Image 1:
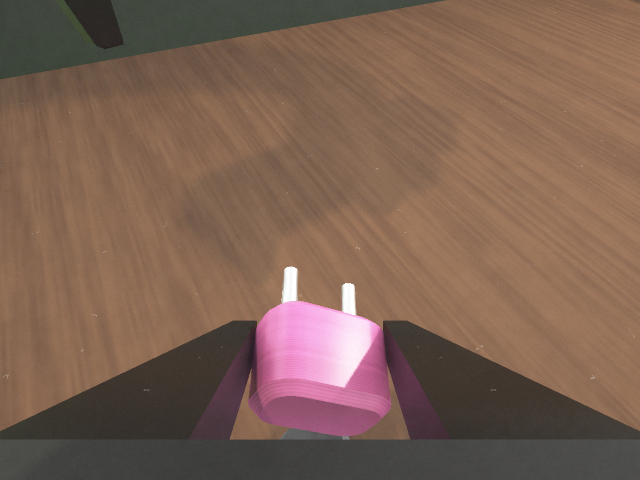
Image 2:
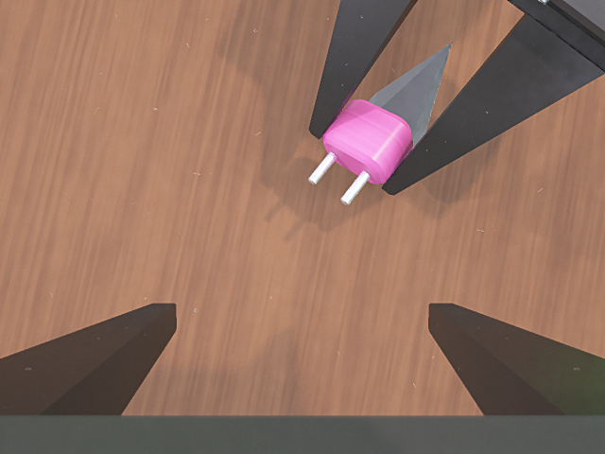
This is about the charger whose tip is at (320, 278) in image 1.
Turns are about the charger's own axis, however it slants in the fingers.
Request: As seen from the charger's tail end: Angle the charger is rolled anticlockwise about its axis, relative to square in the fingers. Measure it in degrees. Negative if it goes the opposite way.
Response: -25
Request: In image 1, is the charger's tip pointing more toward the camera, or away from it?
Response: away
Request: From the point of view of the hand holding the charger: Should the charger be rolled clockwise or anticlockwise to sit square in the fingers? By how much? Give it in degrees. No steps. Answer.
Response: 25° anticlockwise
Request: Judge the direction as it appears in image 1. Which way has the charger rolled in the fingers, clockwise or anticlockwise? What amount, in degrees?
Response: 25° clockwise
